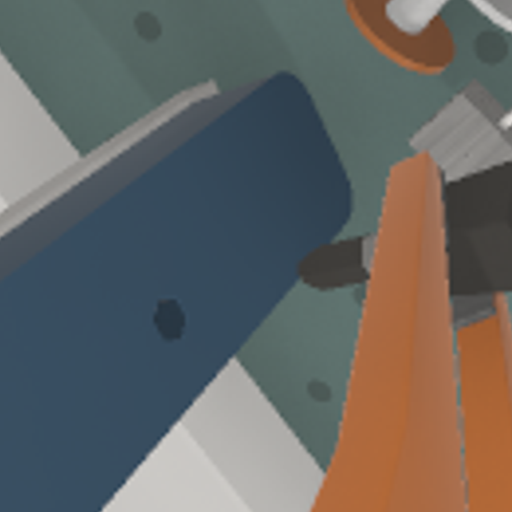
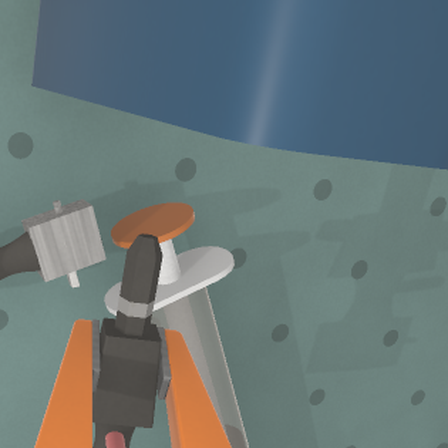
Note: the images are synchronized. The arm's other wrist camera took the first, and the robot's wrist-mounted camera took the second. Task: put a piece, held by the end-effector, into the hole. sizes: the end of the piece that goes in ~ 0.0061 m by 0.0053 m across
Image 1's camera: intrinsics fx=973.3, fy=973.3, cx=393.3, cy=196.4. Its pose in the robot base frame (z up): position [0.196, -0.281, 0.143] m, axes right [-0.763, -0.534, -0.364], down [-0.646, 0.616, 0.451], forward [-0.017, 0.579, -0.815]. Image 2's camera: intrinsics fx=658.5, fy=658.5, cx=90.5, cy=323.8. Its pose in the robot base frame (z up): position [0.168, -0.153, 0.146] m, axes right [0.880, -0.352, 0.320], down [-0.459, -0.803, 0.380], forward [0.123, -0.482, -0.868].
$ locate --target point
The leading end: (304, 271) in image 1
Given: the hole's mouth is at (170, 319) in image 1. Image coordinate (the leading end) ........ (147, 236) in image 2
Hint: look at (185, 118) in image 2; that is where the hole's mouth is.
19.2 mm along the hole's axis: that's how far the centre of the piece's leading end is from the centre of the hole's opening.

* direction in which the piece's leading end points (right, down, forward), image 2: [0.14, -0.92, -0.35]
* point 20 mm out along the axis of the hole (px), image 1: (289, 295)
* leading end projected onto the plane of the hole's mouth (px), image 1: (193, 295)
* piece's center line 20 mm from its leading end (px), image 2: (128, 347)

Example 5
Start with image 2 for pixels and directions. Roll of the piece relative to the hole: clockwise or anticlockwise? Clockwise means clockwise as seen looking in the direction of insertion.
anticlockwise
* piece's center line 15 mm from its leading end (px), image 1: (402, 250)

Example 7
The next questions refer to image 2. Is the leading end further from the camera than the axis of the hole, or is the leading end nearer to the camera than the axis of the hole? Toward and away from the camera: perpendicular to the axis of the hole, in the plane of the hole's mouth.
further
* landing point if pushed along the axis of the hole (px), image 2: (169, 114)

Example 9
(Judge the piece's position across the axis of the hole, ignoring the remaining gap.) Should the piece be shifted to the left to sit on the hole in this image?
No

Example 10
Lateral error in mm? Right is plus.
-2 mm
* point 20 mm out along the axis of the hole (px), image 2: (160, 250)
